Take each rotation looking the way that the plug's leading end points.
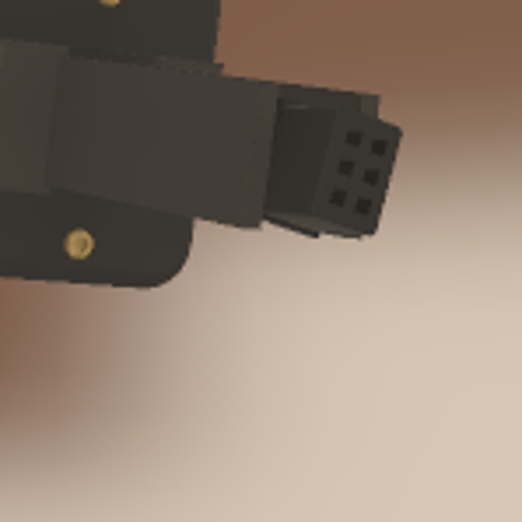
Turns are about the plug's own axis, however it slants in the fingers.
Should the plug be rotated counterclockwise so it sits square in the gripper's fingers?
no
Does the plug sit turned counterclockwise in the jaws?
yes
